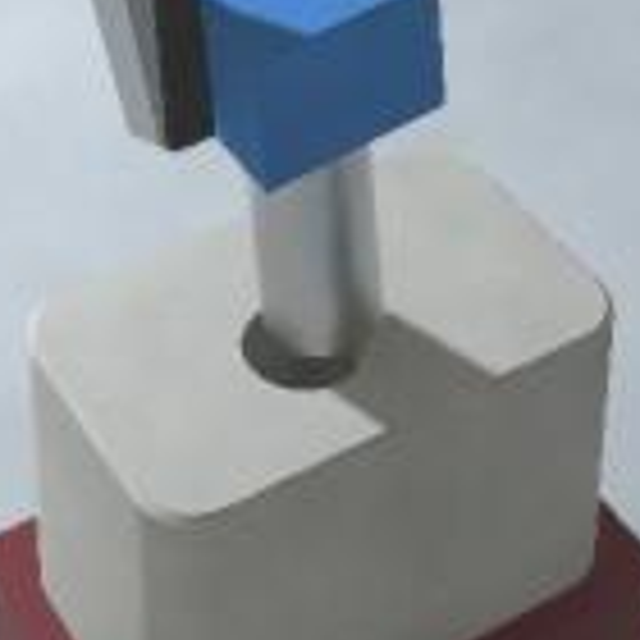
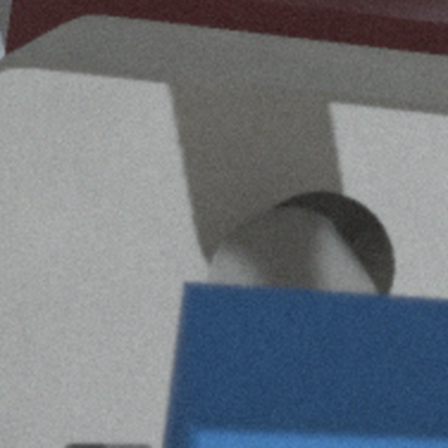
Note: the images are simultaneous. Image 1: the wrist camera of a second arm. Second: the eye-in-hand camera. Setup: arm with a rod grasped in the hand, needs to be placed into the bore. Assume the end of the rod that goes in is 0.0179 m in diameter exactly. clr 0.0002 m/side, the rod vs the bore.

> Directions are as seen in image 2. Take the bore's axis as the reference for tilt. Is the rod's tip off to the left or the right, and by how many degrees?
The left, 6°

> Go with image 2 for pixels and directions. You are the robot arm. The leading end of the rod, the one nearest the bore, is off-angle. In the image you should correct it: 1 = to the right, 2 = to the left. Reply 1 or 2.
1

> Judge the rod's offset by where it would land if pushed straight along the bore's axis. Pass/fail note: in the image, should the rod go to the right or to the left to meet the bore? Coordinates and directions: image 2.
To the right
